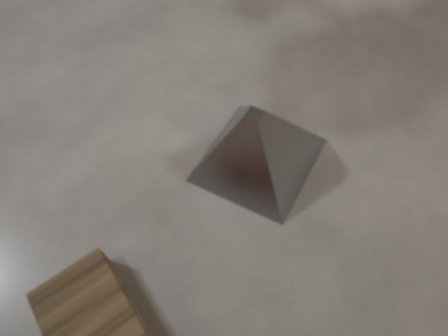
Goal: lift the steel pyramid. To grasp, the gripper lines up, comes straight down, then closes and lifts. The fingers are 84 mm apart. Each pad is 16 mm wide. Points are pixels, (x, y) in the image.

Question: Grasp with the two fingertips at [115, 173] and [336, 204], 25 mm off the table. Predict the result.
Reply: The fingers miss it, and close on air.
